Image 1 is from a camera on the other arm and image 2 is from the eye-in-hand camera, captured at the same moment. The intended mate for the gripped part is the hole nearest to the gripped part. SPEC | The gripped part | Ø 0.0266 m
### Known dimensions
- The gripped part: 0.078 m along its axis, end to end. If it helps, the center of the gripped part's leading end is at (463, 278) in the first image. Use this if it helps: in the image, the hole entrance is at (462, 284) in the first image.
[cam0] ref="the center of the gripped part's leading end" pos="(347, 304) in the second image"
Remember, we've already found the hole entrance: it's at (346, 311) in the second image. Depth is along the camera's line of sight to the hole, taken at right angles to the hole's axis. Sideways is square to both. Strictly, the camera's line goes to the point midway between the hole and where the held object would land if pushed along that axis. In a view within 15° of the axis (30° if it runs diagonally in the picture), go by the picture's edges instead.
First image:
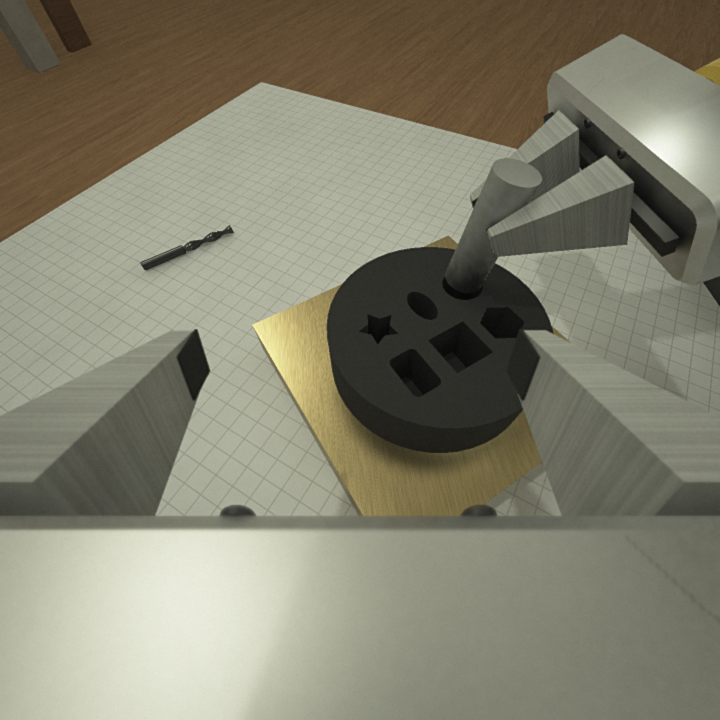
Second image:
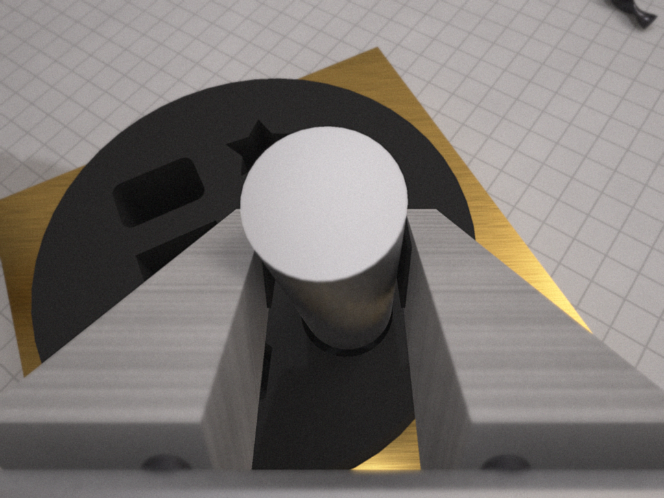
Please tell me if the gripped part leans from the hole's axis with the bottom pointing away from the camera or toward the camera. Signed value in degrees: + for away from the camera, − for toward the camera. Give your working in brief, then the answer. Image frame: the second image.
If it were straight, the gripped part would be seen about 20° from end-on
It's seen about 13° from end-on
Its top leans 20 - 13 = 7° toward the camera, so its bottom points away from the camera
So: 7

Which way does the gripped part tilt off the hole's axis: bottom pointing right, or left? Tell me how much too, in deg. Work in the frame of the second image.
right, 1°
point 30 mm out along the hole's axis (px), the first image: (472, 251)
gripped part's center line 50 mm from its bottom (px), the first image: (494, 217)
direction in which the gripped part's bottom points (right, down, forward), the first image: [-0.12, 0.54, 0.83]
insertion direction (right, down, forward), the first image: [0.02, 0.54, 0.84]
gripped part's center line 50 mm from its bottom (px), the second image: (335, 253)
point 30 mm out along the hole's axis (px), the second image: (341, 272)
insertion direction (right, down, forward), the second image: [0.06, 0.45, 0.89]
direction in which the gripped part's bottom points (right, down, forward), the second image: [0.07, 0.32, 0.95]
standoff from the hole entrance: 5.4 mm
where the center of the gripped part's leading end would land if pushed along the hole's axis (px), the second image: (348, 310)
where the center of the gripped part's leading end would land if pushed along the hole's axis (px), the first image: (461, 284)

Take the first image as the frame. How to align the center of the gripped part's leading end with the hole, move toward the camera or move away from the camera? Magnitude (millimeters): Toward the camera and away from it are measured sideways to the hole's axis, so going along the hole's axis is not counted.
toward, 0.4 mm

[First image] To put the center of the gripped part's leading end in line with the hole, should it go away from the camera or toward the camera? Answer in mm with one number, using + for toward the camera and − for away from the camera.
0.4
